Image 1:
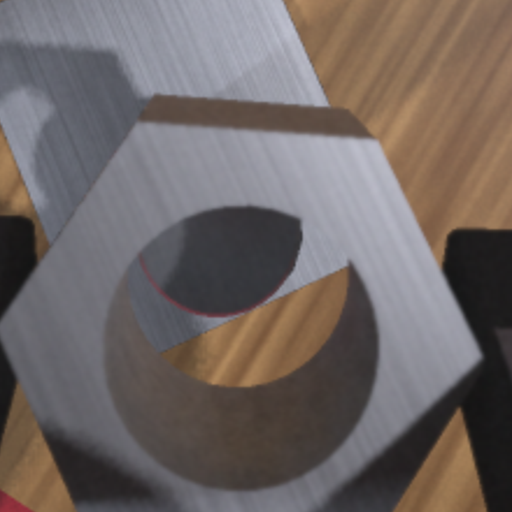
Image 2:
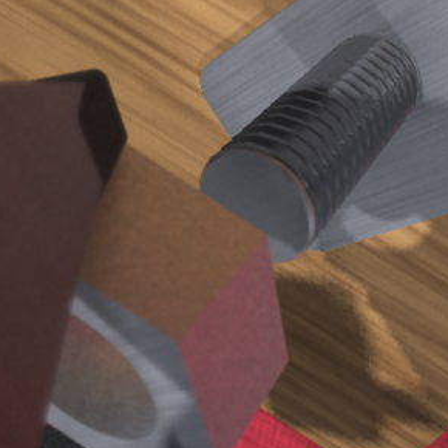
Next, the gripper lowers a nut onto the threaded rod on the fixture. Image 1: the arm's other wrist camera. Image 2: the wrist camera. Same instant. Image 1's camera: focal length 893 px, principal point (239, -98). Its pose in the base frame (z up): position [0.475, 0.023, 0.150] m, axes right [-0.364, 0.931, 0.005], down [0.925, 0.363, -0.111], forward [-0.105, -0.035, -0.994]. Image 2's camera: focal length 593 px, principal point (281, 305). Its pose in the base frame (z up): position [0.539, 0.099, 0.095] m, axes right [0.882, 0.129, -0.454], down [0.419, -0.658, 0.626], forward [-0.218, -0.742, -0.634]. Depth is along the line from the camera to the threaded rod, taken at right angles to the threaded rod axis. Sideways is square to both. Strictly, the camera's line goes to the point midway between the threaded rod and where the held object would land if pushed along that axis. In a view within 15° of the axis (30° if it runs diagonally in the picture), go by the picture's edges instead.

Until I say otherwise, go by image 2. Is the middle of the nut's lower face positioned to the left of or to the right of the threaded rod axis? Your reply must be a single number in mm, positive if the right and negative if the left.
-3.1
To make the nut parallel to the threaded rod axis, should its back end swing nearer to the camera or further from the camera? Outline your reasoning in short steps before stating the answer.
If it were straight, the nut would be seen about 56° from end-on
It's seen about 54° from end-on
Its back end leans 56 - 54 = 2° nearer to the camera, so its leading end points further from the camera
So: Further
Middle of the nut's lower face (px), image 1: (238, 272)
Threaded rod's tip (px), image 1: (217, 232)
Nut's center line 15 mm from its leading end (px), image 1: (240, 323)
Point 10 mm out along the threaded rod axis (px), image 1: (215, 252)
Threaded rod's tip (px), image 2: (252, 211)
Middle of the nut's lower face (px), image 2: (164, 277)
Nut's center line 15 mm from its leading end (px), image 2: (100, 344)
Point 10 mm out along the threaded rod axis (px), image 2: (223, 243)
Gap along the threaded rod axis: 23.3 mm
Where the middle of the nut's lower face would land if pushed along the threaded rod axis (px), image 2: (242, 197)
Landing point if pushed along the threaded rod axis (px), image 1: (237, 221)
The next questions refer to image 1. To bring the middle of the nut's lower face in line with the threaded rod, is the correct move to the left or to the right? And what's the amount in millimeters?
Left, 2.8 mm
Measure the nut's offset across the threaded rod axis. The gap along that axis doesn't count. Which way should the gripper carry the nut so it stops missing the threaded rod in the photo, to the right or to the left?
It should carry it to the left.
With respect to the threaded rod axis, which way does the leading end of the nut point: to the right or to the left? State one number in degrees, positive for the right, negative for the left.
-1
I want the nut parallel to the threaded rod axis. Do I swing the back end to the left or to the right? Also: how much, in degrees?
Left, 1°
